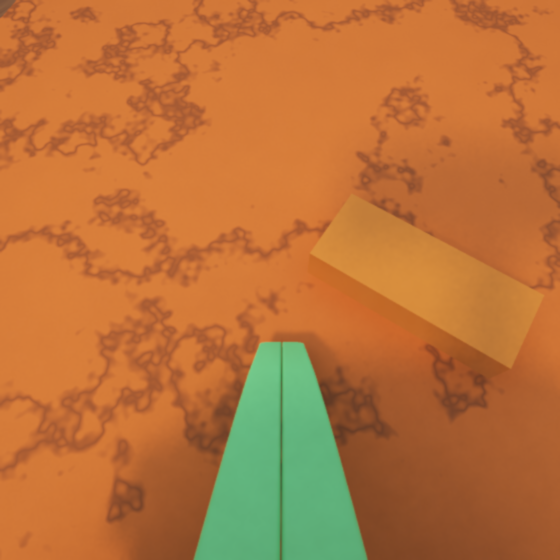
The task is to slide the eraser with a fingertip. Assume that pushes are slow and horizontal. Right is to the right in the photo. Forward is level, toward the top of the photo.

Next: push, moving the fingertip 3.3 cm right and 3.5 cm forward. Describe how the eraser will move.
It slides, and turns clockwise by about 45° (seen from above).

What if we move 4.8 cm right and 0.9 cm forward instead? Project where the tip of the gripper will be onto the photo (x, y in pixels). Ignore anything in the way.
(464, 315)

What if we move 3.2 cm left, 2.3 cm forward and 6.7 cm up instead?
(44, 56)
